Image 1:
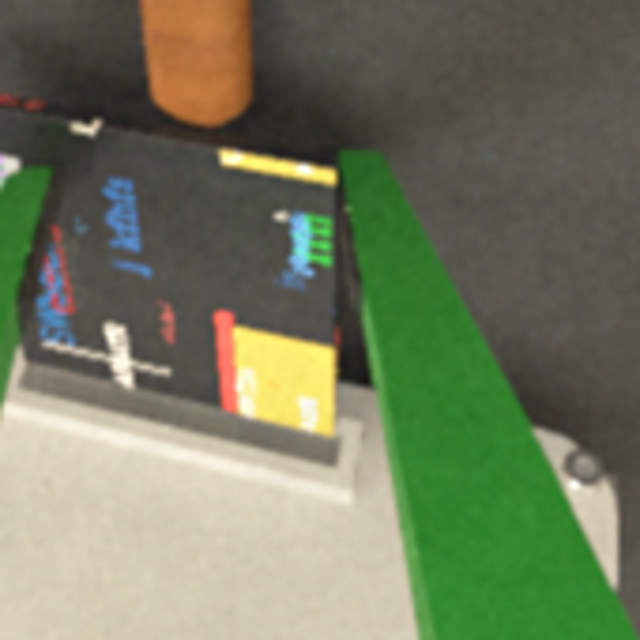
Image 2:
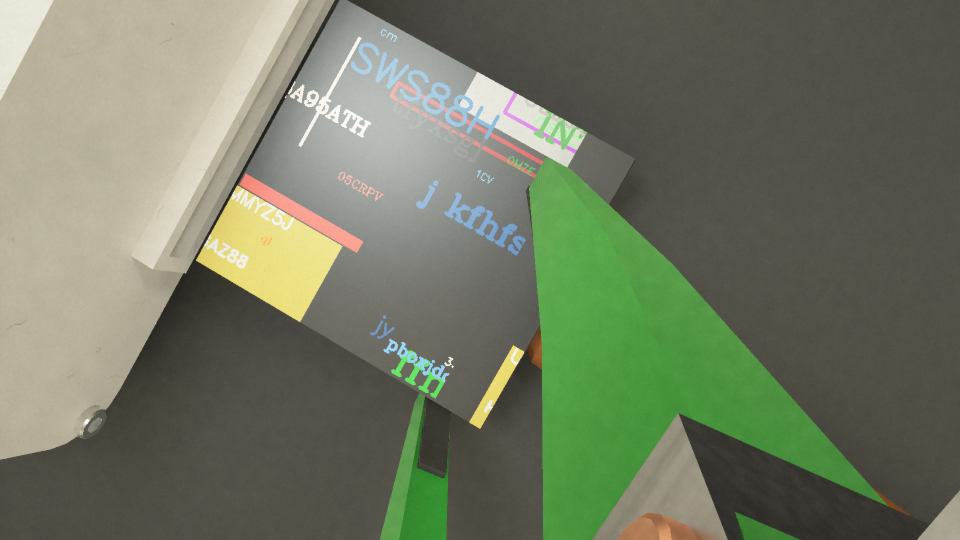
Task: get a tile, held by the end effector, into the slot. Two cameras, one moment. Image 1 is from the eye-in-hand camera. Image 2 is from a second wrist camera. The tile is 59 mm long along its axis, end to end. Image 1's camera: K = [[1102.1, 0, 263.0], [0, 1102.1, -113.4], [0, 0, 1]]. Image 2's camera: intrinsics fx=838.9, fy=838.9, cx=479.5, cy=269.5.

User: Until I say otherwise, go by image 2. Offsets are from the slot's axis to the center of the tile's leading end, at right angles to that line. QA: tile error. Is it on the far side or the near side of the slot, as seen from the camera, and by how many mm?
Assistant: Far side, 2.2 mm
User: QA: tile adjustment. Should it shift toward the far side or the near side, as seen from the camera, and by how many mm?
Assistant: Near side, 2.2 mm
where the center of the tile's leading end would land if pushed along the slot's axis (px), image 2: (257, 123)
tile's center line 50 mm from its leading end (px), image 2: (510, 268)
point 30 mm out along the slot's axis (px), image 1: (151, 312)
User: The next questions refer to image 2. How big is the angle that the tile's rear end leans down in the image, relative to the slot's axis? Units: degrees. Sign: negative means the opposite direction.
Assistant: 0.4
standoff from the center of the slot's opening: 2.9 mm
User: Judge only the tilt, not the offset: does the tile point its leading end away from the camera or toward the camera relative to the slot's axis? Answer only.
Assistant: toward
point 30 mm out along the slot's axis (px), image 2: (391, 200)
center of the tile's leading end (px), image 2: (270, 130)
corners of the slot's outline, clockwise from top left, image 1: (28, 359), (343, 435), (336, 468), (15, 387)
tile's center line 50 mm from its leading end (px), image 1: (150, 176)
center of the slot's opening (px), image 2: (251, 121)
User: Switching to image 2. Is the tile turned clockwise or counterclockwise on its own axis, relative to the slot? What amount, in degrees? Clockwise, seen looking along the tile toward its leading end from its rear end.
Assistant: counterclockwise, 0.4°
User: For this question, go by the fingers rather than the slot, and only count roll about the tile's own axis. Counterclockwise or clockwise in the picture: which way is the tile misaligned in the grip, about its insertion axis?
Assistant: clockwise
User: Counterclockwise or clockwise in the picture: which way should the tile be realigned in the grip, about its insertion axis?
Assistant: counterclockwise
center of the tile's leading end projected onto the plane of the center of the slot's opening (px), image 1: (178, 398)
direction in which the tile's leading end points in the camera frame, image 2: [-0.86, -0.50, 0.09]
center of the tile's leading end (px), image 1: (176, 389)
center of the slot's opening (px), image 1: (175, 411)
